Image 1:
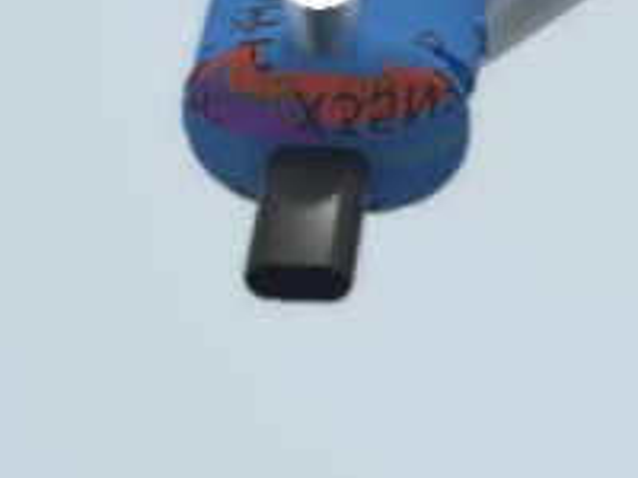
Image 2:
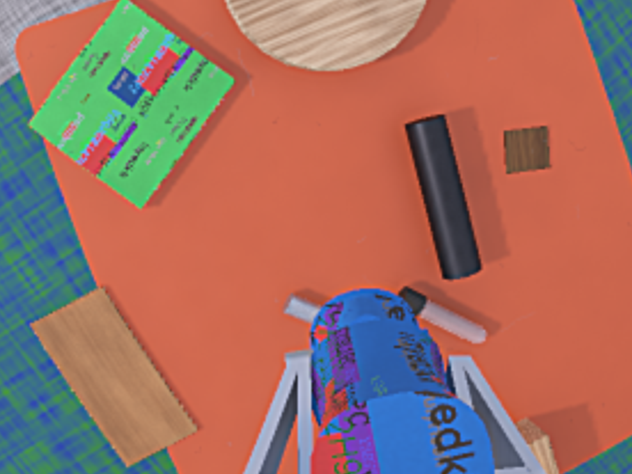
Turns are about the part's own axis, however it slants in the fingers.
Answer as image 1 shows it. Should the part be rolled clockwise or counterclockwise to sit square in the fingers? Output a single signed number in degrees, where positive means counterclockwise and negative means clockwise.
11
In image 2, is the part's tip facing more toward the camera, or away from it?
Away
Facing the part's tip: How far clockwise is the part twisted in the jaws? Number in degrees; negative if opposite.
11
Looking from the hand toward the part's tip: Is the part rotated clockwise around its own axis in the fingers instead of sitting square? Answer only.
No
